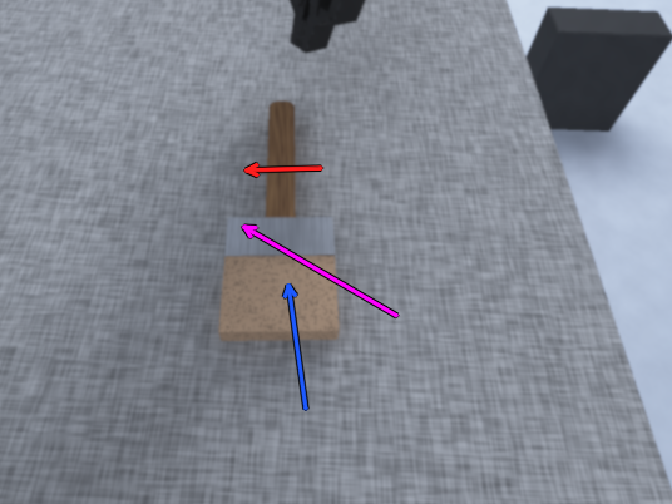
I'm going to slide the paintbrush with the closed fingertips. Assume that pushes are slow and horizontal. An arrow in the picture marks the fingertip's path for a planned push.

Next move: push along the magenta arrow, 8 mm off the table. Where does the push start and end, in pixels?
From (396, 315) to (244, 227)

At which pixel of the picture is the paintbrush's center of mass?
(280, 232)

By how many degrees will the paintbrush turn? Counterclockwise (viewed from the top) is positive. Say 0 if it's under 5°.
-32
